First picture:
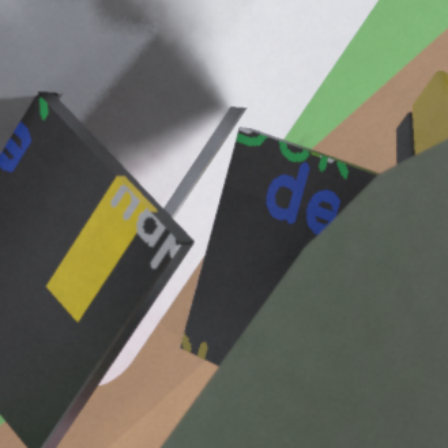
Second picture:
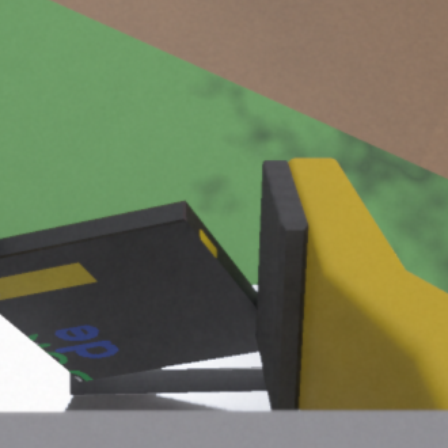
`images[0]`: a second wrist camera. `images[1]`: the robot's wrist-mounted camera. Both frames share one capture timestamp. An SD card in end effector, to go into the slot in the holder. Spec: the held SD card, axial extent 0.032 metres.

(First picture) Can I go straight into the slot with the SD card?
Not yet. Tilt the SD card's rear end 19° left and 14° away from the camera, pivoting on its leading end. Then push it straight in.
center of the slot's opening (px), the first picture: [177, 200]
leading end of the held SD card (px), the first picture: [214, 237]
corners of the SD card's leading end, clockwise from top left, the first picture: [237, 126], [250, 127], [191, 346], [178, 347]
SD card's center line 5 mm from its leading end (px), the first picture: [250, 252]
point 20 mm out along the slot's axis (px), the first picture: [301, 327]
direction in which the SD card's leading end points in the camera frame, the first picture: [-0.81, -0.28, 0.51]
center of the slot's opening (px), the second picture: [179, 380]
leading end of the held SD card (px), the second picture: [181, 356]
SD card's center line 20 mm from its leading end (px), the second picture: [111, 285]
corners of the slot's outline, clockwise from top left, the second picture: [70, 372], [287, 367], [289, 389], [70, 394]
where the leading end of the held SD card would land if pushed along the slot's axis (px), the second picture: [179, 380]
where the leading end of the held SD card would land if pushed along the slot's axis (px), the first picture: [177, 200]
